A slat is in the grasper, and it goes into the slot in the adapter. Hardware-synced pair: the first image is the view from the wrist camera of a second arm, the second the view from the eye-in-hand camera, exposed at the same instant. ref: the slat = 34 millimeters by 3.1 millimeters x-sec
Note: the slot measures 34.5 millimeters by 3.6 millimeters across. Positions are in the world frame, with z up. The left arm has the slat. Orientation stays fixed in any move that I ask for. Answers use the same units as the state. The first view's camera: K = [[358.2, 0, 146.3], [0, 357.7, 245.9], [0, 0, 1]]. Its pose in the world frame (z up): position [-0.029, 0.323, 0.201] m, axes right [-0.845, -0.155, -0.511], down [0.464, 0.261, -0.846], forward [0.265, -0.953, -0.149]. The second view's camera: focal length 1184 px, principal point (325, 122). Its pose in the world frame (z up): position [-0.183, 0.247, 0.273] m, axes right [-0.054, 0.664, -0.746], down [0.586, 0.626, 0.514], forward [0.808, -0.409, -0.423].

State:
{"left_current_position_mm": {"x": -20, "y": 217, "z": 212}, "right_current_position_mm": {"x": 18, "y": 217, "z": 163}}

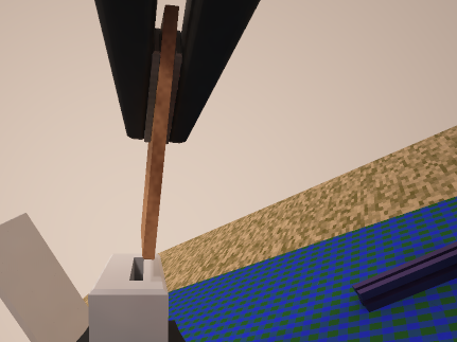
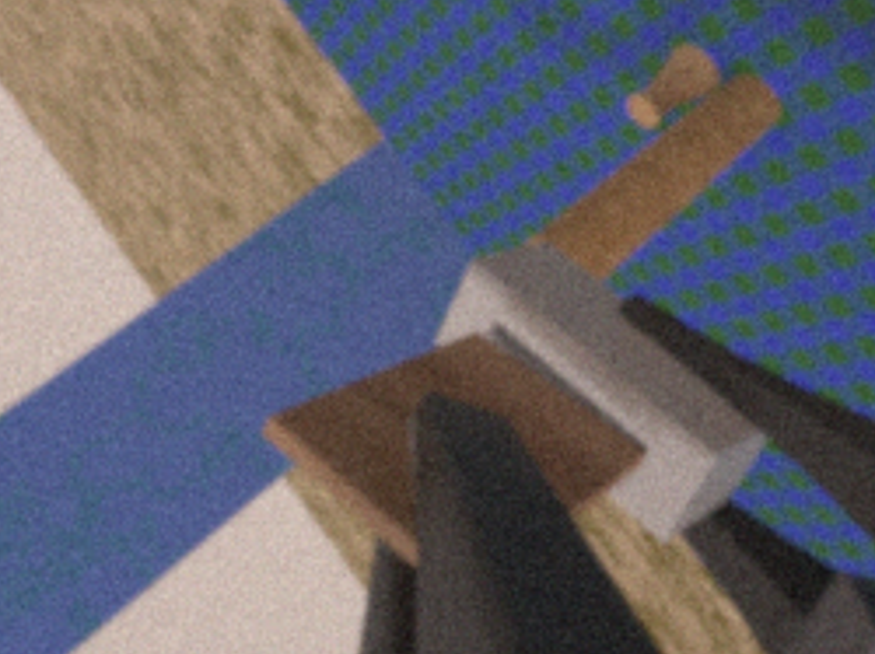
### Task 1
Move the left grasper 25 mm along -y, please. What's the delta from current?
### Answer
{"x": 0, "y": -25, "z": 0}
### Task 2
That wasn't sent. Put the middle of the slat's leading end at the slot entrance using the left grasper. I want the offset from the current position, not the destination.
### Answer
{"x": 7, "y": -1, "z": -5}
